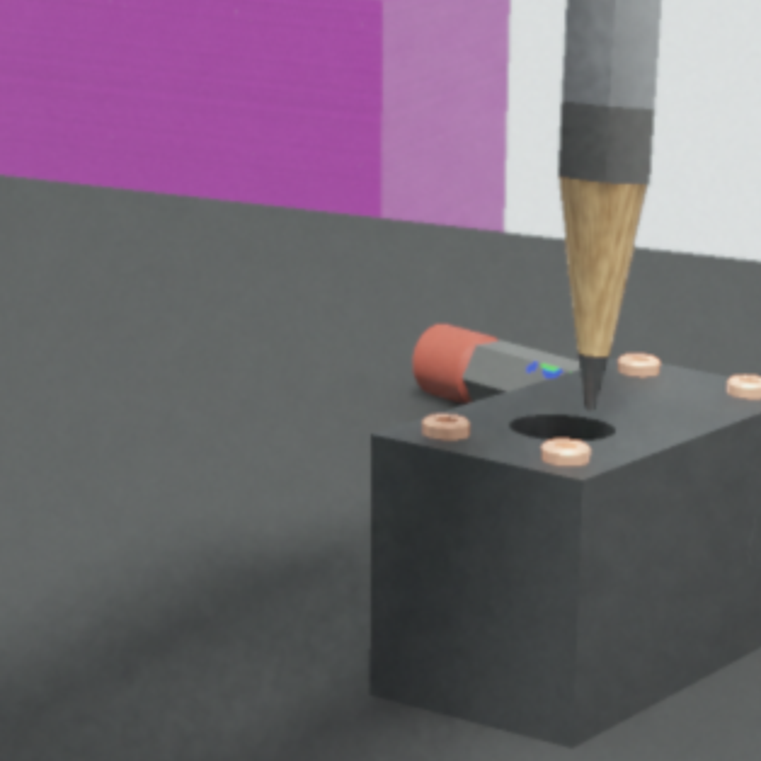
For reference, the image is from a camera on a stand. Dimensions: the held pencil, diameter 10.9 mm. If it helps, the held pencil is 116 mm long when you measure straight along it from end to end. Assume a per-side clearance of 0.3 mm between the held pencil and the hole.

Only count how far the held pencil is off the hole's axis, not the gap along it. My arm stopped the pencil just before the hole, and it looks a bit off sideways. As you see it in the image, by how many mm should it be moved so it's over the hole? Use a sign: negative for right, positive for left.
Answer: +3 mm
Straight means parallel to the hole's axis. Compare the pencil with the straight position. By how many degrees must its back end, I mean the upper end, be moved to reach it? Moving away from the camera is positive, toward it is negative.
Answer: -5°
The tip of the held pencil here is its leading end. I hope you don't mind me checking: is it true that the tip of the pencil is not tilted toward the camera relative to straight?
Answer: No
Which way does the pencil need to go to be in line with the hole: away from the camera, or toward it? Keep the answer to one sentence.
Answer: It needs to go away from the camera.
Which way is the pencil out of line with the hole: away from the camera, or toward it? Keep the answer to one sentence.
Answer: It is out of line toward the camera.
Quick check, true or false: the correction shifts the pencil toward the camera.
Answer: False
